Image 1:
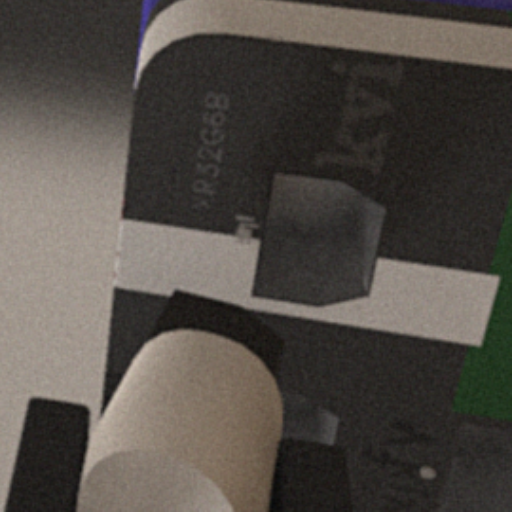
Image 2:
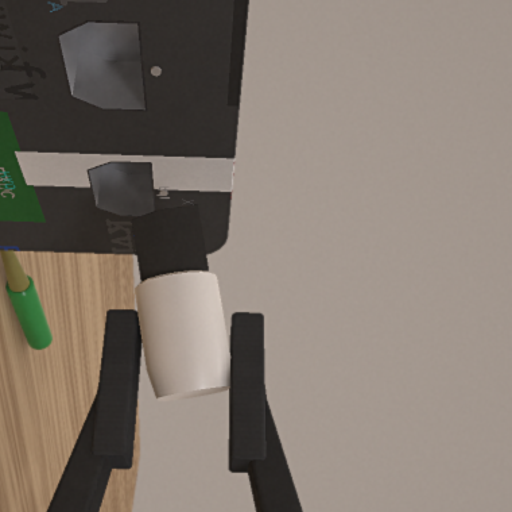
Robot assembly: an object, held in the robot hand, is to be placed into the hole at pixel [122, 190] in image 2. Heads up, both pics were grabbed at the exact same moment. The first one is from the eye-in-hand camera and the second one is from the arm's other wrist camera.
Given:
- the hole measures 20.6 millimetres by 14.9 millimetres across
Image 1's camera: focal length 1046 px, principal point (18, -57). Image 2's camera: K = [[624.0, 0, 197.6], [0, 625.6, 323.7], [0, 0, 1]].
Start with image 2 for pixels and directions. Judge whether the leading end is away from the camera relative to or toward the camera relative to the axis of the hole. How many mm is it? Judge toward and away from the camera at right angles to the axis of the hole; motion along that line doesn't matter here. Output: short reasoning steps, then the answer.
Image 2: leading end at (165, 224), hole at (122, 190)
Image 1: leading end at (220, 376), hole at (319, 243)
Let g be the gap along the axis, d the offset away from image 2's camera, and s the offset to the right in image 2
s ≈ 10.8 mm
In image 2 it looks 6.1 mm out along the axis: 0.79 g + 0.61 d - 0.03 s = 6.1
In image 1 it looks 15.5 mm out along the axis: 0.61 g - 0.74 d - 0.3 s = 15.5
Solving: g = 16.9 mm, d = -11.4 mm
Answer: Toward, 11.4 mm

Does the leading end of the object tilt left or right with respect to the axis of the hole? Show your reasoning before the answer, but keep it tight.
Leading end at (165, 224)
30 mm back along its center line: (187, 357)
If it were straight, that would be at (157, 348)
The difference has a component of 33.3 px right
At about 4.81 px/mm, that's 33.3 / 4.81 = 6.9 mm
Its back end leans asin(6.9 / 30) = 13° that way, so its leading end points left
Answer: Left

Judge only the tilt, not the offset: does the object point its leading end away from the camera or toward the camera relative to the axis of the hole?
Toward

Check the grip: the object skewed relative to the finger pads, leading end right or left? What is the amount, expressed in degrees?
Left, 11 deg

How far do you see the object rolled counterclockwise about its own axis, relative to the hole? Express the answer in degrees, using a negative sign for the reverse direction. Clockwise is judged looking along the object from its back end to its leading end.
1
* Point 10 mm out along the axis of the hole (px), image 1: (326, 292)
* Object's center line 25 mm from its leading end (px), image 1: (180, 485)
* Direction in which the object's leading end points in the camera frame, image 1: [0.35, -0.07, 0.93]
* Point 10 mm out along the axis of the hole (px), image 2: (119, 223)
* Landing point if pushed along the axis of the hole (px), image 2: (170, 165)
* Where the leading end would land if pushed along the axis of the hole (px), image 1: (221, 287)

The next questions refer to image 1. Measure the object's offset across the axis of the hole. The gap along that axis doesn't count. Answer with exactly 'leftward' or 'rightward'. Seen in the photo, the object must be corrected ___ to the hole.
rightward

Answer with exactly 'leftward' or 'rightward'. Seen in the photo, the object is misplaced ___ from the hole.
leftward
